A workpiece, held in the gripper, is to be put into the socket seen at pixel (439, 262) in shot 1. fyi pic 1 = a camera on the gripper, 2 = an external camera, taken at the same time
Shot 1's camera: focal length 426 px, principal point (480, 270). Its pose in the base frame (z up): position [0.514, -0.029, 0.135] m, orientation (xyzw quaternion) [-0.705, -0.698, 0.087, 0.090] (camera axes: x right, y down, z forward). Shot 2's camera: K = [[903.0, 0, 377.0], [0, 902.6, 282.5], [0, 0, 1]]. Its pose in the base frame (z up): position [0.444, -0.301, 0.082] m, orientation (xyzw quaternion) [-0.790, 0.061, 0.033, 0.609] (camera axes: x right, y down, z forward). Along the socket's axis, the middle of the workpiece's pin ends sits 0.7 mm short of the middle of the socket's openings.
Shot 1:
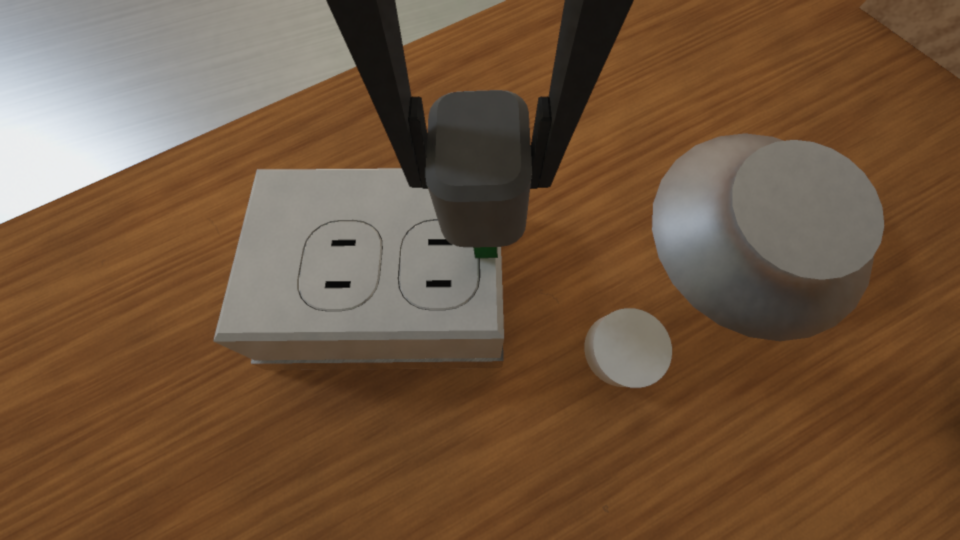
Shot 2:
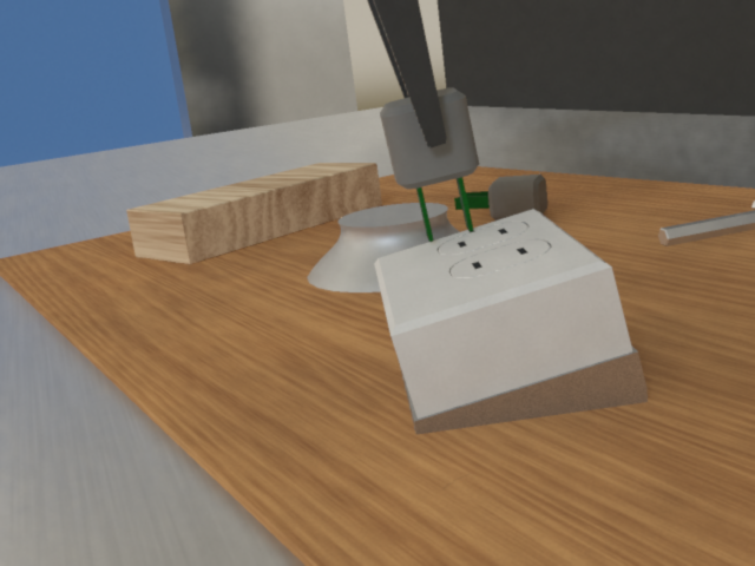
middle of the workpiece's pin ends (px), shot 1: (486, 235)
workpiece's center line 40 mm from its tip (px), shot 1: (478, 147)
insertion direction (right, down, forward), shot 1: [0.00, 0.41, 0.91]
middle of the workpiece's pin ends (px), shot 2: (450, 234)
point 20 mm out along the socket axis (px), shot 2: (464, 173)
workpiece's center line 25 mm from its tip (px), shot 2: (433, 157)
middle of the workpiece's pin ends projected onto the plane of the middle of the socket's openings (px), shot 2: (451, 237)
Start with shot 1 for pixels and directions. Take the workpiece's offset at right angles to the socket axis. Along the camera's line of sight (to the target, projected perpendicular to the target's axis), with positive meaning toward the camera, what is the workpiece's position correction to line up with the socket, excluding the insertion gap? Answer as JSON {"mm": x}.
{"mm": 6.9}
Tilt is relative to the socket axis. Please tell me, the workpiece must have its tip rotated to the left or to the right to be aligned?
To the left.
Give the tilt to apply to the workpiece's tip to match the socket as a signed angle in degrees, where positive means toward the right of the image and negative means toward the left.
-3.2°
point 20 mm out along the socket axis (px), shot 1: (432, 225)
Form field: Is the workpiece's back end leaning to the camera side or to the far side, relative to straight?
The back end leans 3.5° to the camera side.
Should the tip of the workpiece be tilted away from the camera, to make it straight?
No
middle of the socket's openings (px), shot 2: (482, 237)
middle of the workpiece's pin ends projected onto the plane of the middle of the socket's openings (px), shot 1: (486, 236)
